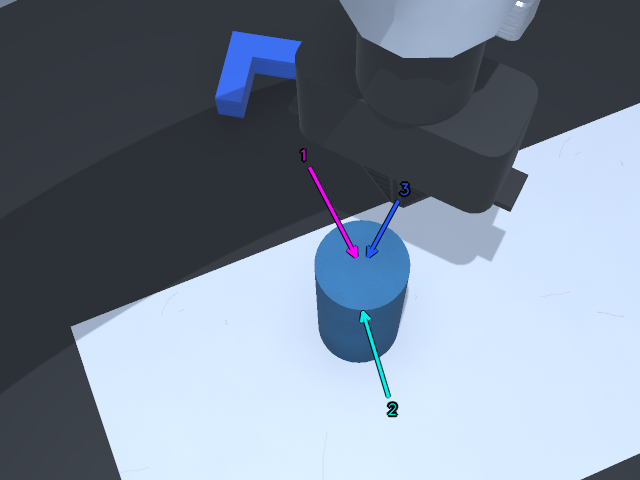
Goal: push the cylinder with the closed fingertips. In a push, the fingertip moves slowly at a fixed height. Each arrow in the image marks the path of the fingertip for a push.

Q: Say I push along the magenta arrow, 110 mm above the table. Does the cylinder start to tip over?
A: Yes
